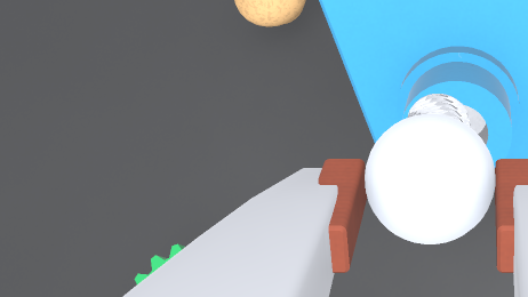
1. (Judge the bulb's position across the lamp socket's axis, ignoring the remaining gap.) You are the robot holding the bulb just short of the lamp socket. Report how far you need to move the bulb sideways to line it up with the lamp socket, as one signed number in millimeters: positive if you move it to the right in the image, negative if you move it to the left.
+3.6 mm
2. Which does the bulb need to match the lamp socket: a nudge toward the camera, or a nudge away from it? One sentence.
It needs a nudge away from the camera.
